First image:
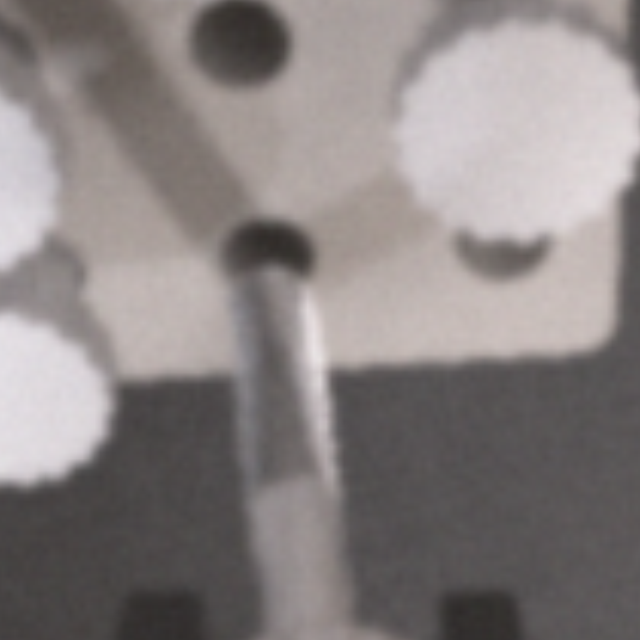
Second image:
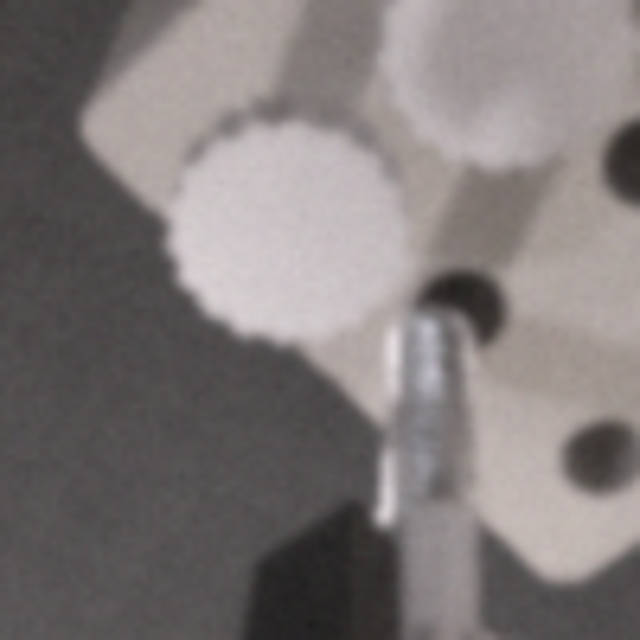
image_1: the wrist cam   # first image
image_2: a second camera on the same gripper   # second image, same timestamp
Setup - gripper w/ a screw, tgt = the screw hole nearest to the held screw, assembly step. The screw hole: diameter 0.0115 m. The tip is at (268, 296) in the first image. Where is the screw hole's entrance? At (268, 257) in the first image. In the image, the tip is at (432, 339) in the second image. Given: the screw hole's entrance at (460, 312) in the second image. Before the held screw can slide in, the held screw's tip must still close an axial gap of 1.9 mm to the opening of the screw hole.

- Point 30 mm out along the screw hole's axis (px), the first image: (255, 423)
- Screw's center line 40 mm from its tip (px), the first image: (301, 574)
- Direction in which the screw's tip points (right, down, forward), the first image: [-0.11, -0.69, 0.71]
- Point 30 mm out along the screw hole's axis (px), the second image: (475, 447)
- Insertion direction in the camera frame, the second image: [-0.01, -0.54, 0.84]
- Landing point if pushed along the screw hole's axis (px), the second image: (432, 331)
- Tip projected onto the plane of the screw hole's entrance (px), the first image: (269, 286)
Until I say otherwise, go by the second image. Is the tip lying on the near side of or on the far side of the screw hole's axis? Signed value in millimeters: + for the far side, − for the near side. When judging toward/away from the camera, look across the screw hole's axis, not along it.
2
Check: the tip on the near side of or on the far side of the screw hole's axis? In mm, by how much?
Far side, 2 mm
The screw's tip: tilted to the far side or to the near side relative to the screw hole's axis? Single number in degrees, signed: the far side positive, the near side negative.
-11
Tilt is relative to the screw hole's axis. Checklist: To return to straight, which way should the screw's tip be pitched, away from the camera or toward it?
The tip should be pitched 11° away from the camera.
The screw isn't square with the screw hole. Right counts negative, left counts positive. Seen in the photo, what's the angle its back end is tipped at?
4°
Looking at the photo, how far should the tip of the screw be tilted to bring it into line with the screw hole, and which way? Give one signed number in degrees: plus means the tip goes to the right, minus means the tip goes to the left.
-4°
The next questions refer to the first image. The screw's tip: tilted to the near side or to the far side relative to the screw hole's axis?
Near side
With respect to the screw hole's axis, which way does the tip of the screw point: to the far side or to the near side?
Near side
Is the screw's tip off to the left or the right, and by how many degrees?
The left, 8°
